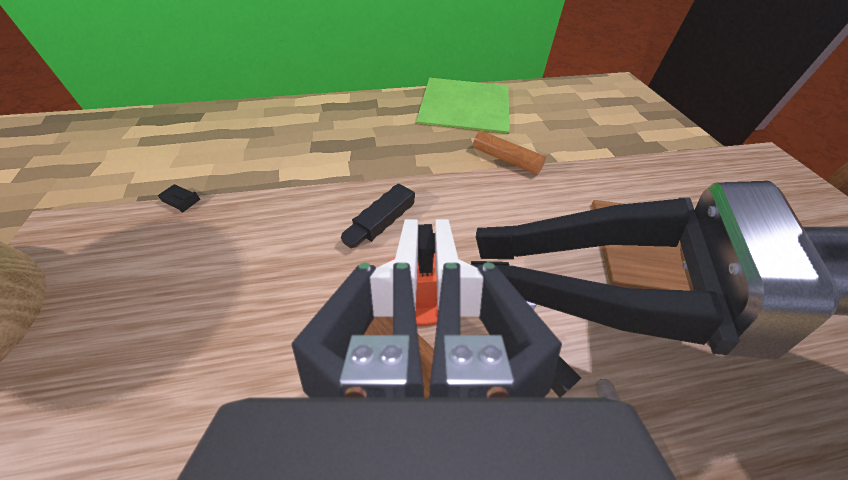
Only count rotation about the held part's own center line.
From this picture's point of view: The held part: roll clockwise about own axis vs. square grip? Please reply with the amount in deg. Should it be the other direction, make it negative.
-6
